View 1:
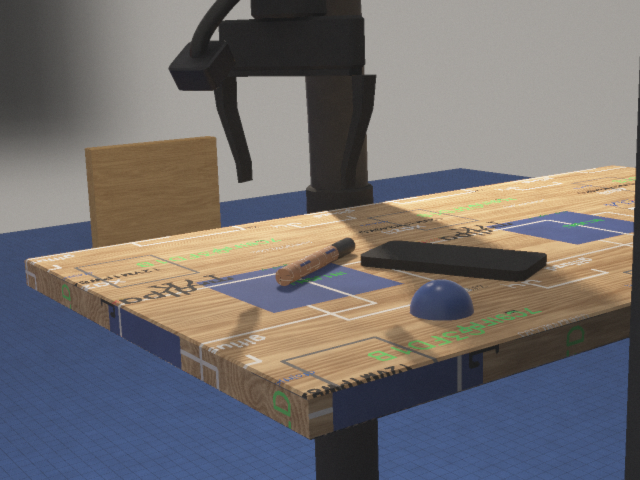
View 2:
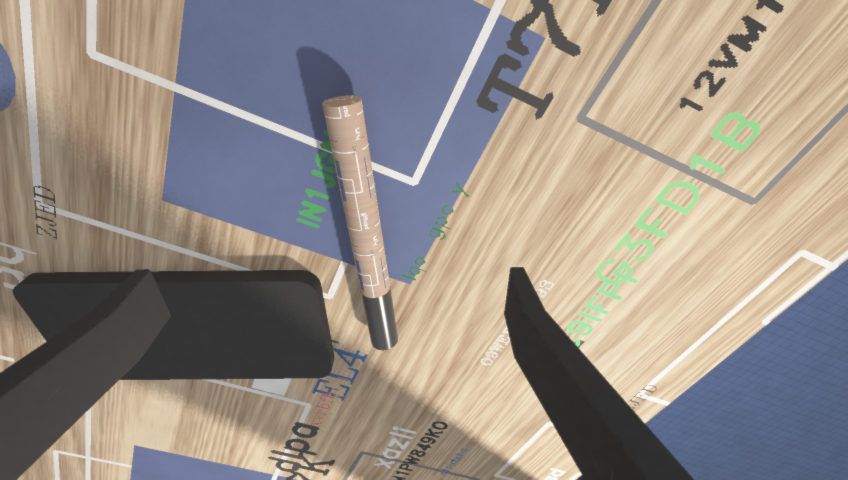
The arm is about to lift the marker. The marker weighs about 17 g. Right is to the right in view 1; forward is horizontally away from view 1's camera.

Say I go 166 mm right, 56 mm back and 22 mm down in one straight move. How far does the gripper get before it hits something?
All the way
